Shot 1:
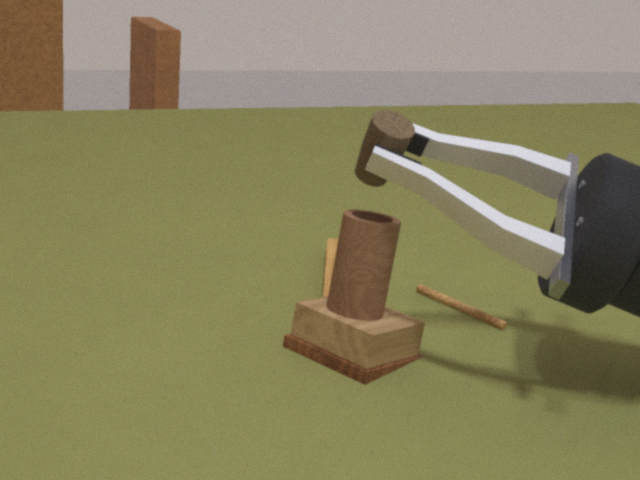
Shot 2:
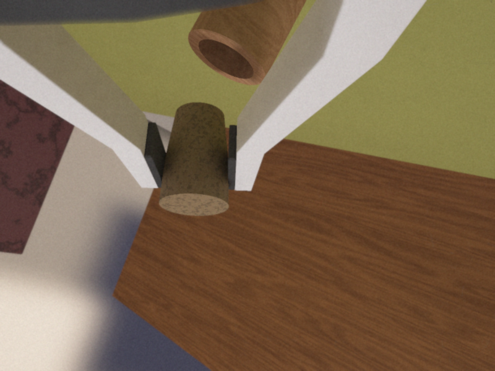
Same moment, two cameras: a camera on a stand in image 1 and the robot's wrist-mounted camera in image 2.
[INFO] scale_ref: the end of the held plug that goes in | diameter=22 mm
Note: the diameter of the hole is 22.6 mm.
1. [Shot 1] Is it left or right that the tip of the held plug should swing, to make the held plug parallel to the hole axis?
Right
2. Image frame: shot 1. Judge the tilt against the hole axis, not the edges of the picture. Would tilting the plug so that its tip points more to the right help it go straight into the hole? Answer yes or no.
yes
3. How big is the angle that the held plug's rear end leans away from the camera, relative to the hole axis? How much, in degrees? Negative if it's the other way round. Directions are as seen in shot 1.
-27
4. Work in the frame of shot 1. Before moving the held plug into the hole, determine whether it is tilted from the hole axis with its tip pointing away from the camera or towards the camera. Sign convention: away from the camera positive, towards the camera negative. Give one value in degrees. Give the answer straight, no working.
27
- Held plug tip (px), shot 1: [370, 175]
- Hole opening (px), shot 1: [372, 216]
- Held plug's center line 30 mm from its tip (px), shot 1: [390, 131]
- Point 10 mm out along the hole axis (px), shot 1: [375, 198]
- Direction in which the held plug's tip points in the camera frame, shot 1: [-0.30, 0.71, 0.63]
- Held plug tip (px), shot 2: [200, 115]
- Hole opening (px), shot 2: [226, 60]
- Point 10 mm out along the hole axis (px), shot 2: [213, 83]
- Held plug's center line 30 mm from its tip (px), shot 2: [195, 191]
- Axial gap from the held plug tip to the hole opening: 21.8 mm
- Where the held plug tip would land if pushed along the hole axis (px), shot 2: [227, 66]
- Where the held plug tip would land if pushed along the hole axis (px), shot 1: [363, 215]
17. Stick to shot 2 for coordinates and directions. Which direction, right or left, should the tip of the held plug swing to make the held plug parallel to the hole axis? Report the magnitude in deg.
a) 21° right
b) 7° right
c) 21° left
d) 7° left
a
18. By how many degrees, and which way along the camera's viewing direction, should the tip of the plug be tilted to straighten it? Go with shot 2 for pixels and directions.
20° toward the camera
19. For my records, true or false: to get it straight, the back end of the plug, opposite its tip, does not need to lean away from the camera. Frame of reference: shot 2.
False
